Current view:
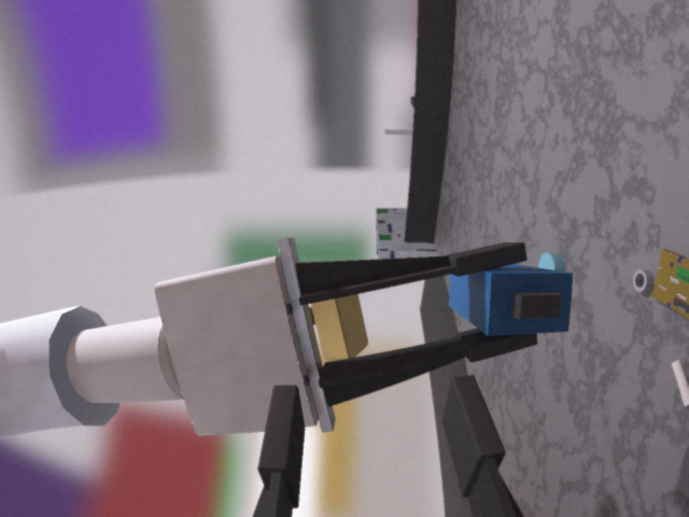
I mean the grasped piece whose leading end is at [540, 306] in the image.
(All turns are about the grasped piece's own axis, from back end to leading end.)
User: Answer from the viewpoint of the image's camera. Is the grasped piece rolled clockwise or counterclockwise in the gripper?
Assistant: clockwise
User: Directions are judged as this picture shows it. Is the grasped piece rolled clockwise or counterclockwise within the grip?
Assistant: clockwise
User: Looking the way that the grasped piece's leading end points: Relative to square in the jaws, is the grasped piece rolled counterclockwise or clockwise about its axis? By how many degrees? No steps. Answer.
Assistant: counterclockwise, 12 degrees
